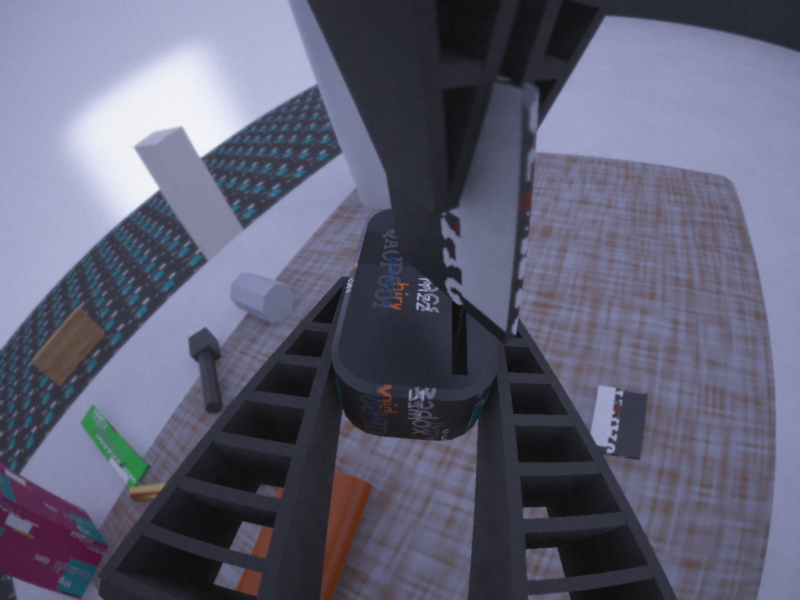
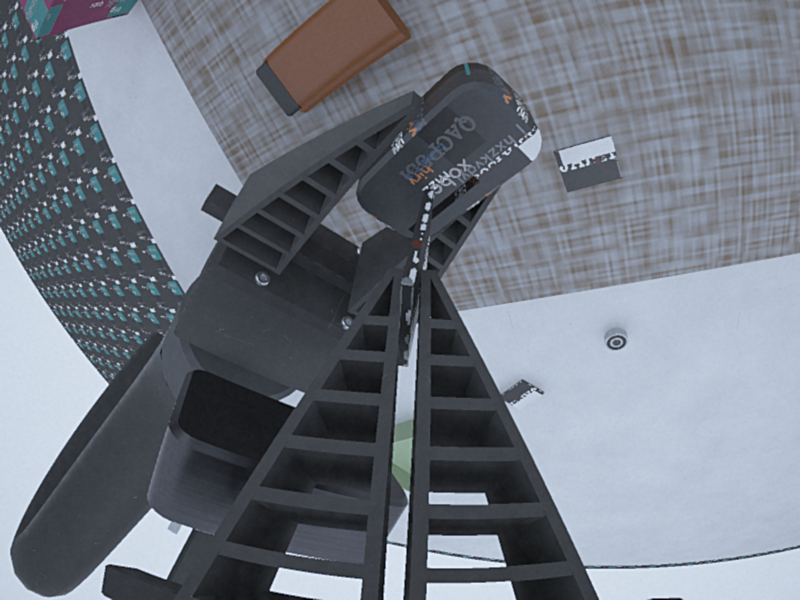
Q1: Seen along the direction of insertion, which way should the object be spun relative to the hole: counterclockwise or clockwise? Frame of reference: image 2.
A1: It should be spun clockwise.

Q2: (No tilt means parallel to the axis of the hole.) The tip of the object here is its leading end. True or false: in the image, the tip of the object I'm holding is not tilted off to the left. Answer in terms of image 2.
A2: True

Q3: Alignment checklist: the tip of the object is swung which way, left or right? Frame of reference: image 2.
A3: right

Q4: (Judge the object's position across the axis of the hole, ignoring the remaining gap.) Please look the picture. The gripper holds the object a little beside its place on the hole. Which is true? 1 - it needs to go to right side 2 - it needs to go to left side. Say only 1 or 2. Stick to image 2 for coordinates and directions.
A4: 1

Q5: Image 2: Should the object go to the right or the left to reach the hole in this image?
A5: The right

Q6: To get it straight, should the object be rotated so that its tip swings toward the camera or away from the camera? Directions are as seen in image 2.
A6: Toward the camera

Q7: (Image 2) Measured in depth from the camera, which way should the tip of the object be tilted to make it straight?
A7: Toward the camera

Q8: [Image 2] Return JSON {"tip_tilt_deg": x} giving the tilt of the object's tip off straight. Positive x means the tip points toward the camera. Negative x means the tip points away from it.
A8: {"tip_tilt_deg": -6}

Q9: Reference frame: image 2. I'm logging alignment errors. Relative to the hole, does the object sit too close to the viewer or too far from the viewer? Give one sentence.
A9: It sits too far from the viewer.

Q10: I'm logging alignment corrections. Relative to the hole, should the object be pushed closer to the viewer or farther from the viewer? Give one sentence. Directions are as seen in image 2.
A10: It should be pushed closer to the viewer.

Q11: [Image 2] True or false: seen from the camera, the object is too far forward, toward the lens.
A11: False
